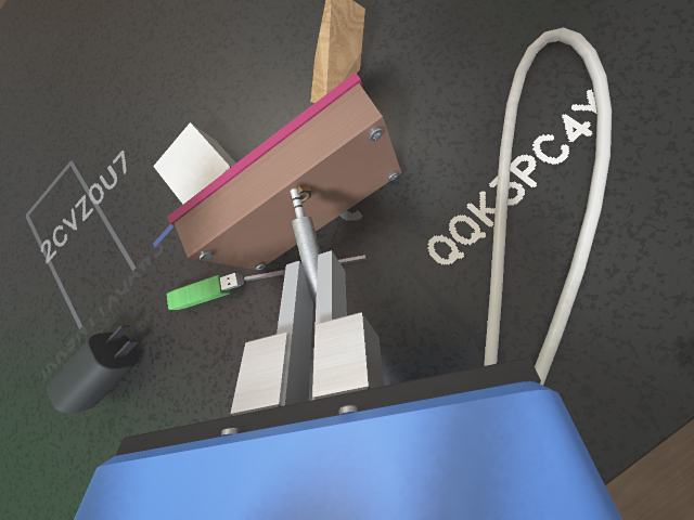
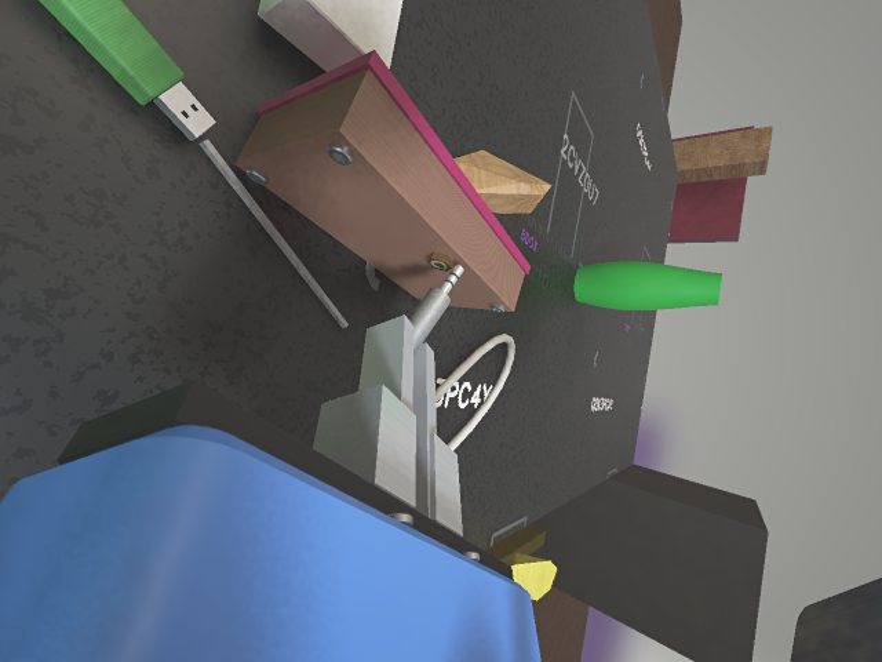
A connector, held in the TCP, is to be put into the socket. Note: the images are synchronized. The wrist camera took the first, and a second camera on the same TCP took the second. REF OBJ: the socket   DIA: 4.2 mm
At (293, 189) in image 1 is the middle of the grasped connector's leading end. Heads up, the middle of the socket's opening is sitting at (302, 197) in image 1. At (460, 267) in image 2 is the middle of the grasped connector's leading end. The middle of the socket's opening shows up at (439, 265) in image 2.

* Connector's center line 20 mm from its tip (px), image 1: (305, 233)
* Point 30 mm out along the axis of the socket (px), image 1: (332, 251)
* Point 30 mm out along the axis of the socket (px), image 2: (412, 338)
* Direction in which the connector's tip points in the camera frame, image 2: [0.51, -0.77, 0.38]
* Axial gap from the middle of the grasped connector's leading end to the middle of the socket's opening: 0.1 cm
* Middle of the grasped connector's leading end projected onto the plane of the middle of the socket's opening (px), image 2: (460, 266)
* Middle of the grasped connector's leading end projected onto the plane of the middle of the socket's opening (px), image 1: (293, 188)
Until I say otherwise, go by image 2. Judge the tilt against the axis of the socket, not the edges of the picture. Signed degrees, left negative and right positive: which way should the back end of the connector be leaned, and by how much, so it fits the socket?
+15°
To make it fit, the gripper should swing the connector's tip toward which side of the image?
Left
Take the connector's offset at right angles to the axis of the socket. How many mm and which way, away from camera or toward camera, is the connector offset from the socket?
6 mm toward the camera.
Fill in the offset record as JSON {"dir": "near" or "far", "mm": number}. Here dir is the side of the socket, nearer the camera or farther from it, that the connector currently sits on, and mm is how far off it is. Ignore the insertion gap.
{"dir": "near", "mm": 6}
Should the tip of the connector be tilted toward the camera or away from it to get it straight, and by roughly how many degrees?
Toward the camera, 8°
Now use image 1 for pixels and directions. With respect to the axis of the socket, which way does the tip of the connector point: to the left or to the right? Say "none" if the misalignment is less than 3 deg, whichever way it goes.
Right
